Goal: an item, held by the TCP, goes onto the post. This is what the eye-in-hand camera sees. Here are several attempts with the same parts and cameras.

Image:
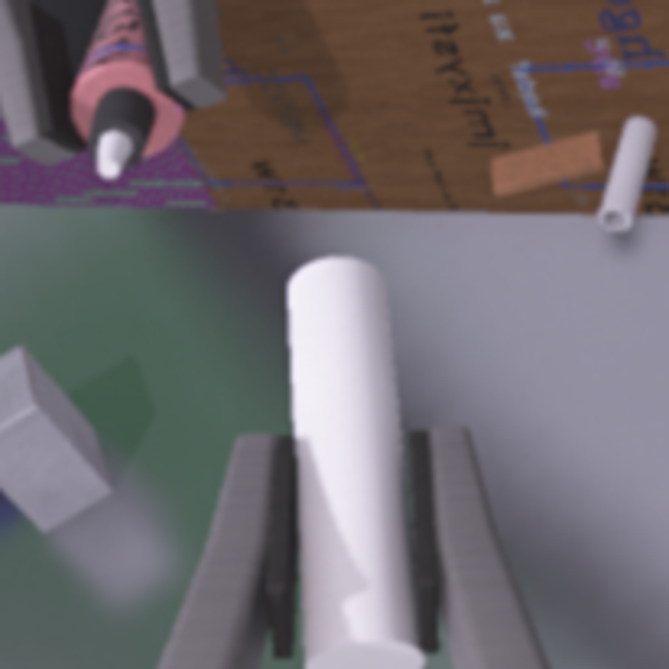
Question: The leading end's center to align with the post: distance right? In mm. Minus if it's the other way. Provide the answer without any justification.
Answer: -33.4
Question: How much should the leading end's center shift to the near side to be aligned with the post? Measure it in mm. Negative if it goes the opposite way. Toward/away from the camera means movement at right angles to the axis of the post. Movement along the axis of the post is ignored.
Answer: +1.6
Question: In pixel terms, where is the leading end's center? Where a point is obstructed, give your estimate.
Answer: (336, 285)
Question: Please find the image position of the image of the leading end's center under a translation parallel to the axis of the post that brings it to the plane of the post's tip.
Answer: (338, 213)

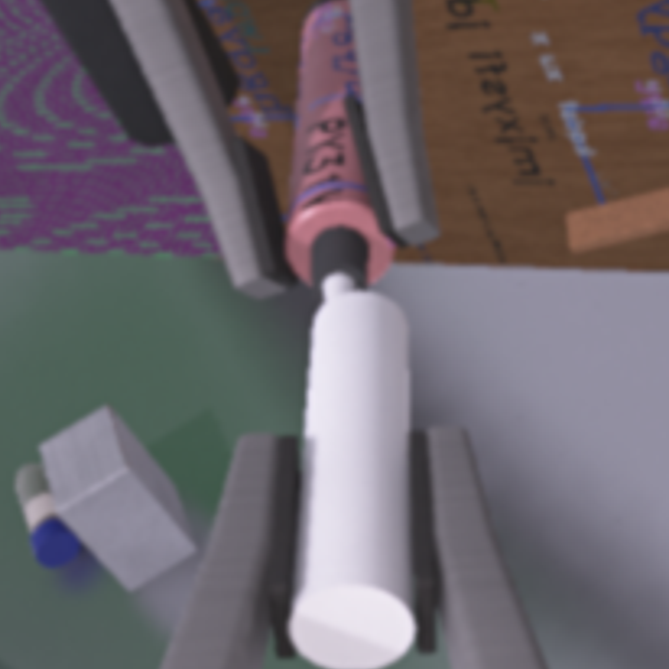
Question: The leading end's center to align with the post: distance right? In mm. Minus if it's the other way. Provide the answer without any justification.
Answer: -3.2
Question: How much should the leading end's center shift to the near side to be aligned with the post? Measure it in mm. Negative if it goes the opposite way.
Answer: -4.2
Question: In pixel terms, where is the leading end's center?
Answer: (360, 328)
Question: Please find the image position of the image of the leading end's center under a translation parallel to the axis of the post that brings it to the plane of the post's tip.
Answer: (360, 290)

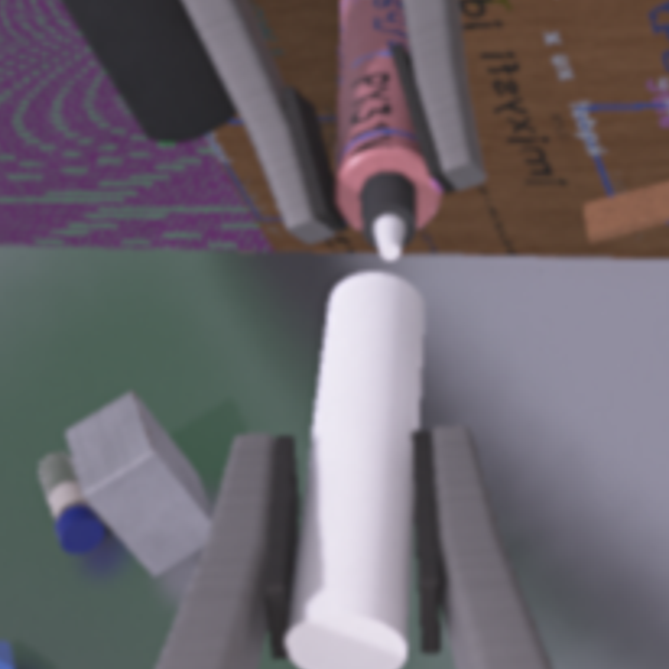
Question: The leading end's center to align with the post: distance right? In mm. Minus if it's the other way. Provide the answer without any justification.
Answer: +2.0
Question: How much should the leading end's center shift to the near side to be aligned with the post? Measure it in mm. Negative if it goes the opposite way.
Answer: -3.8
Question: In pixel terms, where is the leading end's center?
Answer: (377, 305)
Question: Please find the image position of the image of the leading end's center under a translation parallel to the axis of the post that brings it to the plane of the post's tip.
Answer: (376, 231)

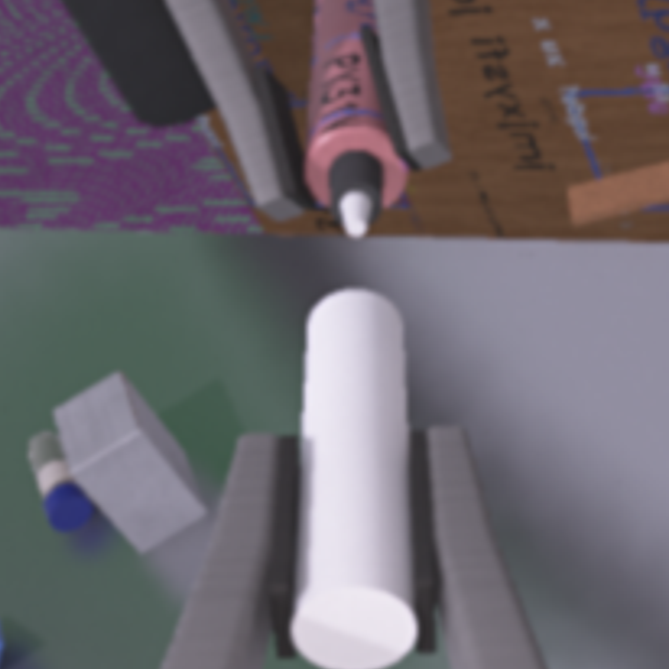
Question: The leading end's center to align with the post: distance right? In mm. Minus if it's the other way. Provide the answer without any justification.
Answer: 0.0
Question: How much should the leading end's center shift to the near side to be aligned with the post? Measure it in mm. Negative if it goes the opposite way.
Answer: 0.0
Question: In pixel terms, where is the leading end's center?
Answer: (355, 326)
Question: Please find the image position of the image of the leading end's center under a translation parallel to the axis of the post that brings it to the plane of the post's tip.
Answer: (356, 228)

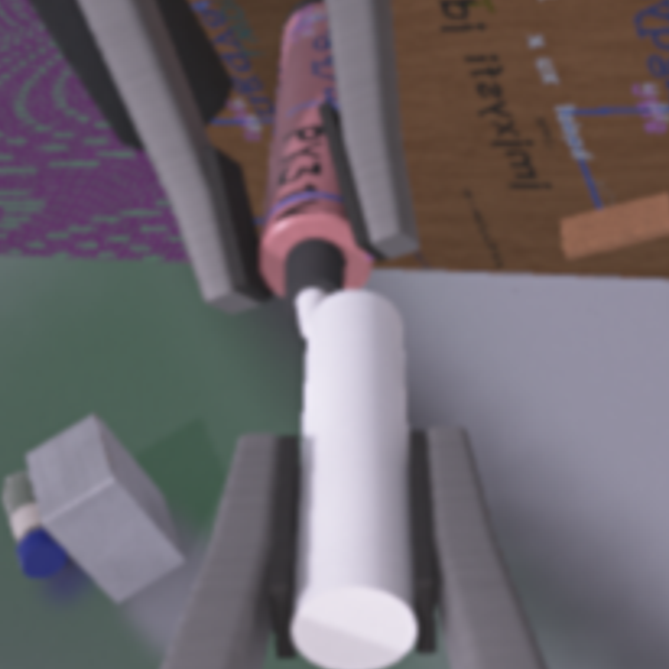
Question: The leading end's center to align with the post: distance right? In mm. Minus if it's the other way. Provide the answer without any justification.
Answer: -6.0
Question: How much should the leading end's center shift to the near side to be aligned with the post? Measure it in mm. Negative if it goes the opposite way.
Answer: -1.9
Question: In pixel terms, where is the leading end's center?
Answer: (355, 326)
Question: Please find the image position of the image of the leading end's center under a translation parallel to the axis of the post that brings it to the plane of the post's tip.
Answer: (355, 320)

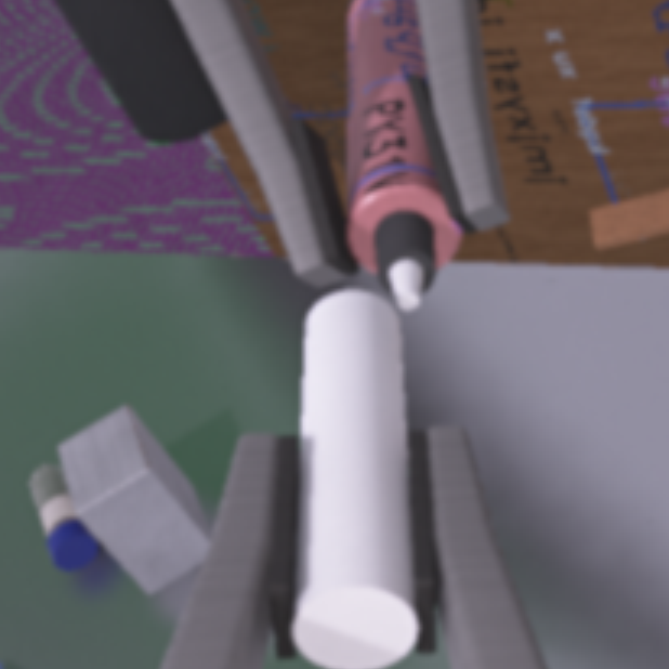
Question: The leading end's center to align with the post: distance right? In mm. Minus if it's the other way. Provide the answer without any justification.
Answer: +7.7
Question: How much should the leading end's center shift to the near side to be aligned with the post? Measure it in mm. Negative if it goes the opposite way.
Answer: +2.4
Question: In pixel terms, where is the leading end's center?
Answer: (353, 327)
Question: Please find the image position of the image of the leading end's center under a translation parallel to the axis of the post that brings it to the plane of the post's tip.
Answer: (353, 317)

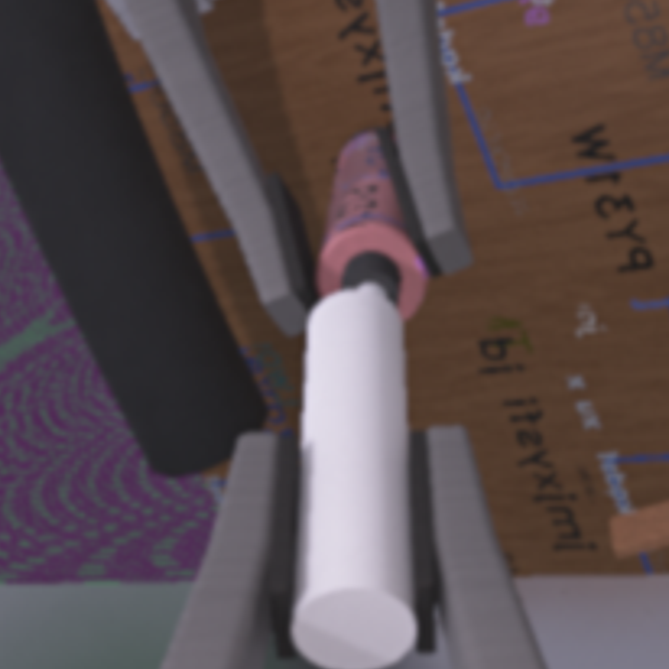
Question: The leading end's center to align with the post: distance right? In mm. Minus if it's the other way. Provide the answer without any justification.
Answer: +1.8
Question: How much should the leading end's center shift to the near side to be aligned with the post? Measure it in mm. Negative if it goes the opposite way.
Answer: +0.2
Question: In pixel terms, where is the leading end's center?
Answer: (355, 326)
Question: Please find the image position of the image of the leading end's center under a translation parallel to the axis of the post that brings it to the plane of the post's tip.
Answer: (357, 313)

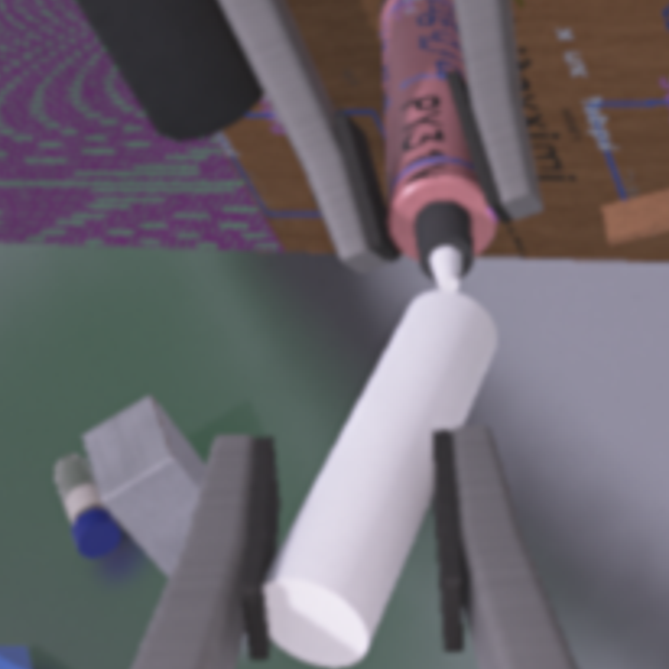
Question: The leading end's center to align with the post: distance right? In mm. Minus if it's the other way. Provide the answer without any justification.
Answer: +0.1
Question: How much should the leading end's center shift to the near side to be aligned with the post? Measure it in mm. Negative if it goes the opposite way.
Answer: -3.1
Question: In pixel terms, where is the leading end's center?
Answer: (452, 327)
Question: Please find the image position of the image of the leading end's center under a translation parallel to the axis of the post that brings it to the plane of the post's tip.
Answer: (446, 268)
